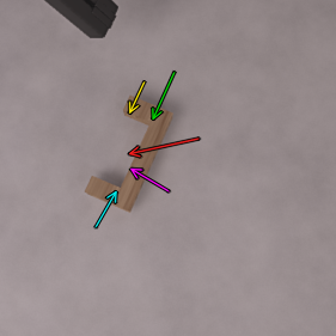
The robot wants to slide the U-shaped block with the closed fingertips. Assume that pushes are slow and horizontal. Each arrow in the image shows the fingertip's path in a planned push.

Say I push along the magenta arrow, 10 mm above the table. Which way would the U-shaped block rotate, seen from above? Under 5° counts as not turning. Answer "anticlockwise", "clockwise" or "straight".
clockwise

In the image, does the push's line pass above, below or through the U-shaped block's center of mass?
Below it

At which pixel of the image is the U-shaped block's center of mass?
(136, 156)

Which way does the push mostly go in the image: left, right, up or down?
left

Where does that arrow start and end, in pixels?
From (168, 191) to (131, 169)
